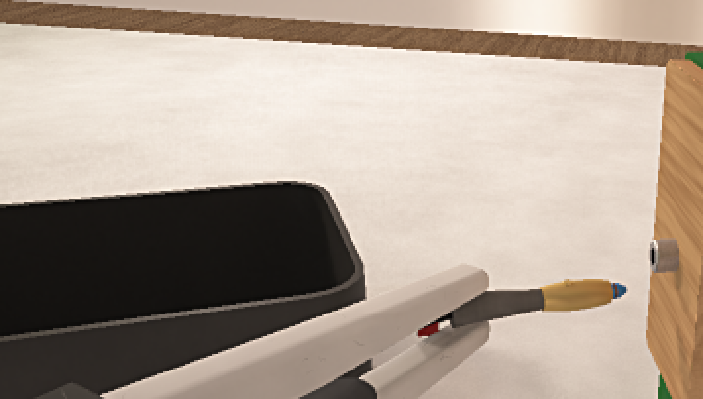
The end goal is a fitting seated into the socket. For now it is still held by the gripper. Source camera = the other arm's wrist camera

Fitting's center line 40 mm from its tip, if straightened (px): [472, 296]

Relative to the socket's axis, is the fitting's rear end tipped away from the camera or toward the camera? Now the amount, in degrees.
Toward, 10°

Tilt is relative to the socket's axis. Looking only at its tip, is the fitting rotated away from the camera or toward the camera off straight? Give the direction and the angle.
Away from the camera, 10°
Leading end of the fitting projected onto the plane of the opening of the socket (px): [649, 288]
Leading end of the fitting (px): [625, 289]

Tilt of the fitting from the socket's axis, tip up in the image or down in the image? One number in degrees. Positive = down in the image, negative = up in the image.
-4

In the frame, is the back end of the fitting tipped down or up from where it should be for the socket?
down
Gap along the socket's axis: 6.5 mm
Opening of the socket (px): [652, 256]
